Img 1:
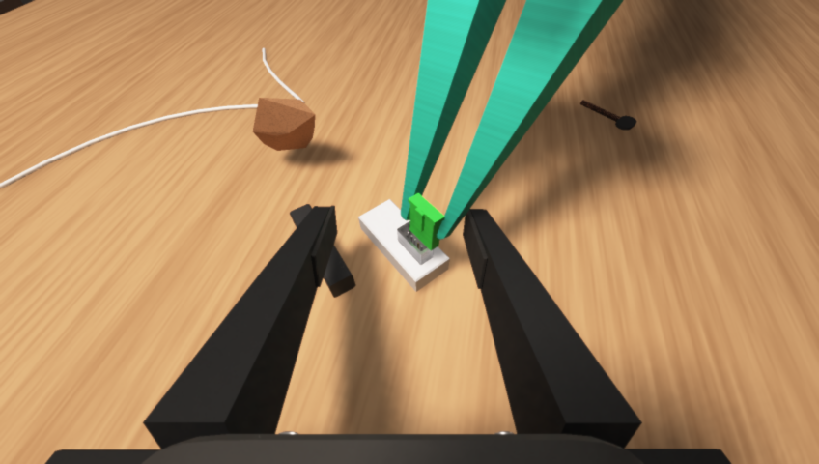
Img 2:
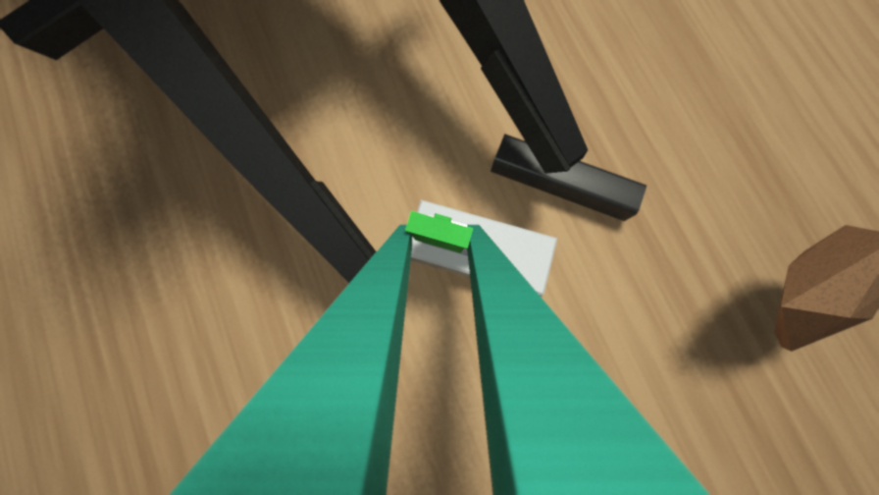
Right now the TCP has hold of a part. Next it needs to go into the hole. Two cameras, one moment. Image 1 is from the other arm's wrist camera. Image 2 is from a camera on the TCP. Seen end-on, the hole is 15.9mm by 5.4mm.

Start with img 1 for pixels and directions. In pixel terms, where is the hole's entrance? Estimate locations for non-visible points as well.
(414, 237)

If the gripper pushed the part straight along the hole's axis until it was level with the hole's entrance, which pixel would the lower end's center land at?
(424, 238)

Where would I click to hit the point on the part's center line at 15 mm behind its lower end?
(425, 215)

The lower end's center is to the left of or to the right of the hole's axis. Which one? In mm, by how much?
right, 4.1 mm

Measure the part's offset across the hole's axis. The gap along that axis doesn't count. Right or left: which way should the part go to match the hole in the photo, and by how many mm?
Left, 4.1 mm

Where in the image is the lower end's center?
(424, 237)

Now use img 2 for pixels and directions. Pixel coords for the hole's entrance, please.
(451, 233)

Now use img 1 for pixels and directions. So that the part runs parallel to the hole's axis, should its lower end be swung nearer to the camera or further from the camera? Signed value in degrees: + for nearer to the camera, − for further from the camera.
-4

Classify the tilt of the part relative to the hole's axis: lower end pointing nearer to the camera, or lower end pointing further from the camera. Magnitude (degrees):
nearer, 4 degrees

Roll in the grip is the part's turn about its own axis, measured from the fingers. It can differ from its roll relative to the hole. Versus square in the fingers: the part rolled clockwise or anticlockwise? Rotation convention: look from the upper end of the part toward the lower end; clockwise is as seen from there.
clockwise

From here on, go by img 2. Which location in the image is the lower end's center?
(439, 239)

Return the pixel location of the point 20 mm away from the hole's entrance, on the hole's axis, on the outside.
(453, 217)

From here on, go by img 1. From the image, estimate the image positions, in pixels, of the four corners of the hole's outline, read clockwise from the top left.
(399, 229), (409, 223), (430, 245), (421, 251)

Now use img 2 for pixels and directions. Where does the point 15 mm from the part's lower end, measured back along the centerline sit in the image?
(439, 231)

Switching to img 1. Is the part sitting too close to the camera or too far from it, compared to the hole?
Too close

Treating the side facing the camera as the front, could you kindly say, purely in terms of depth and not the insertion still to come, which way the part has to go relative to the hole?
Toward the back

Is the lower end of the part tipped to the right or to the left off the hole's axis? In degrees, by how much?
left, 2 degrees

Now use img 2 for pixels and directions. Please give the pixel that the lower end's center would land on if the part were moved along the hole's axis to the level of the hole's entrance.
(439, 239)

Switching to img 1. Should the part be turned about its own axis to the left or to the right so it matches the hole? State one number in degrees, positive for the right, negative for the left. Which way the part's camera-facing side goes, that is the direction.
0

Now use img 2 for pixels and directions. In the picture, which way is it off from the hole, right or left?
left
